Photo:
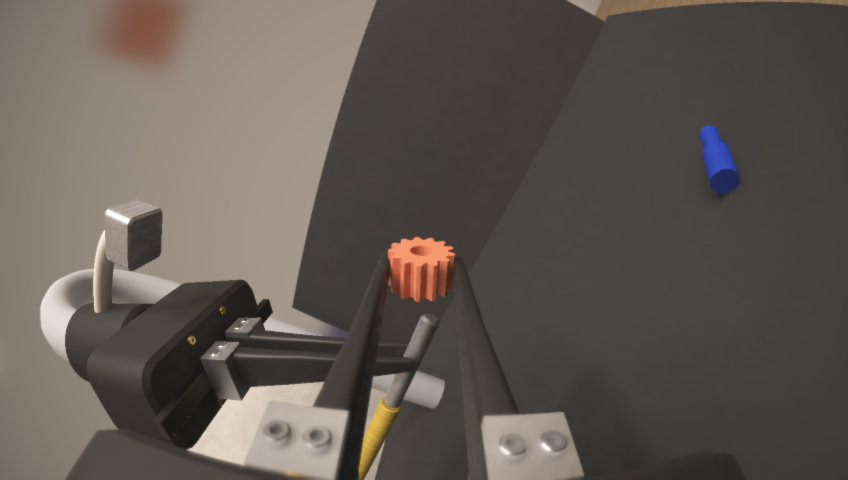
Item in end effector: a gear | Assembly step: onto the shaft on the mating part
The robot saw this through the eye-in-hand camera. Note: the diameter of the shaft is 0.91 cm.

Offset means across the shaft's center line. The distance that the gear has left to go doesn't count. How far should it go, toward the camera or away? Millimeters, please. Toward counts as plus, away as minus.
-5.8 mm
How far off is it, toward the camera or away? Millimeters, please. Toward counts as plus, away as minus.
+5.8 mm
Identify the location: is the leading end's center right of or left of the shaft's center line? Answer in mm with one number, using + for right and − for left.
-10.4
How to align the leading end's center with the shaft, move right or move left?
right
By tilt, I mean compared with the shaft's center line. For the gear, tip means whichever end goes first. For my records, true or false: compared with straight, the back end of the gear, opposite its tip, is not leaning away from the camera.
True
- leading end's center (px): [420, 284]
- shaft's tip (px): [431, 317]
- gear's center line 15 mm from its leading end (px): [421, 252]
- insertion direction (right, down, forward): [-0.36, 0.89, 0.27]
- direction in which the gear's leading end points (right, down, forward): [-0.04, 0.91, 0.41]
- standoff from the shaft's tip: 15.3 mm
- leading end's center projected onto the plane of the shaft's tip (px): [407, 313]
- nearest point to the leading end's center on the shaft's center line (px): [444, 289]
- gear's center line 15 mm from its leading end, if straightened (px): [433, 253]
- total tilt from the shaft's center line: 20.3°
